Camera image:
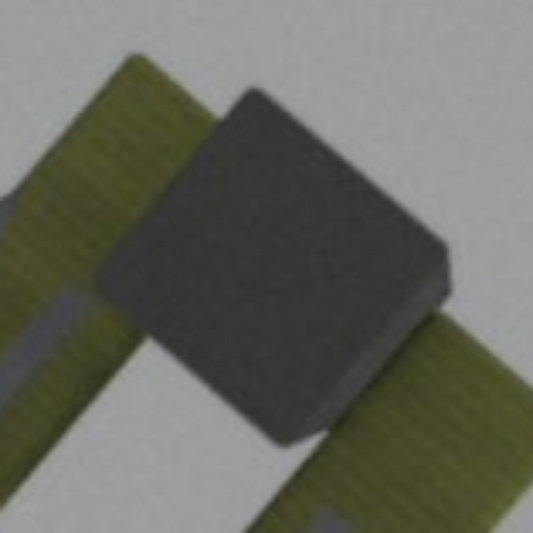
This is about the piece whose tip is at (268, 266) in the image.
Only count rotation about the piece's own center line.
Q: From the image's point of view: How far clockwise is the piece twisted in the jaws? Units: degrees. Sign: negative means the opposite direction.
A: -1
